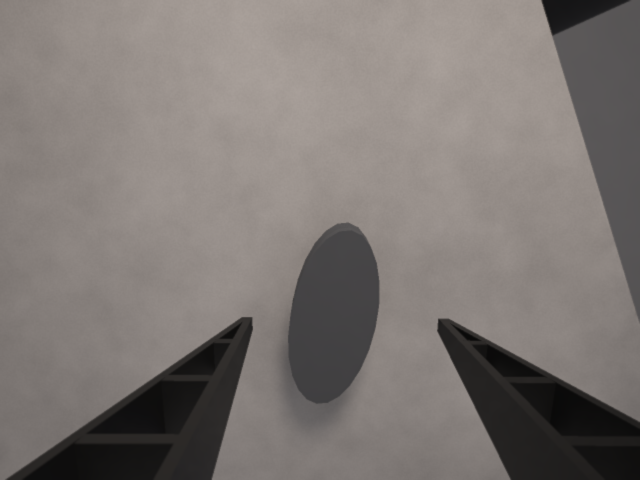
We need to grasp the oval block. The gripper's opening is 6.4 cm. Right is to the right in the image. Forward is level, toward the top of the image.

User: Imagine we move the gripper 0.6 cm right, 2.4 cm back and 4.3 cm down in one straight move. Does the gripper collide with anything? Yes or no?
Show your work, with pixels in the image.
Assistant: Path of the gripper's tip: (345, 324) to (350, 332)
Height above the table: 8.4 cm to 4.2 cm
Nothing is in the way.
Answer: No

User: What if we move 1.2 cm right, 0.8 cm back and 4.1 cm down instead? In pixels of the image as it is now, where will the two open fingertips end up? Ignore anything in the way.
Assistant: (293, 301) and (437, 302)

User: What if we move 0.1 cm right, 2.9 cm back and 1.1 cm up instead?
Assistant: (253, 416) and (443, 417)

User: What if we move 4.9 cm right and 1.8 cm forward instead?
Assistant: (395, 274) and (584, 275)

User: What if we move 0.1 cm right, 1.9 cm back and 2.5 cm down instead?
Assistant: (265, 340) and (420, 341)
